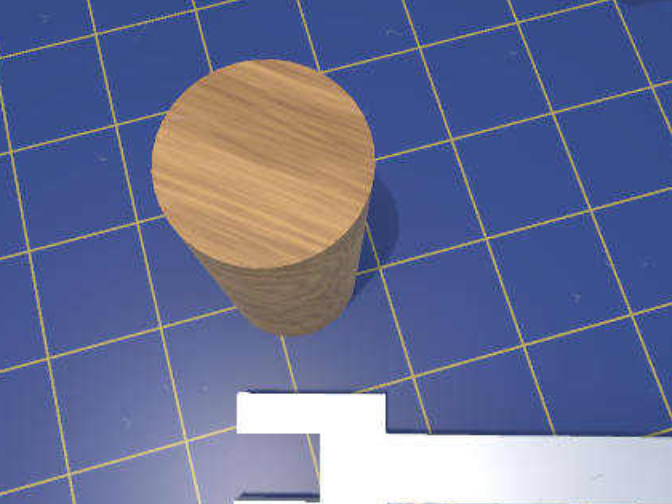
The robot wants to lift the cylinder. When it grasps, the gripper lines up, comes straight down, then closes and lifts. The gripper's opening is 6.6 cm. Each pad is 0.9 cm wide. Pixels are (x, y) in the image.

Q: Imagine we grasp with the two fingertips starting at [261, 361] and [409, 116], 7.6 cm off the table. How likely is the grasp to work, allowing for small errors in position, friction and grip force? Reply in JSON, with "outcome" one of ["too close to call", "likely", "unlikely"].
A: {"outcome": "too close to call"}
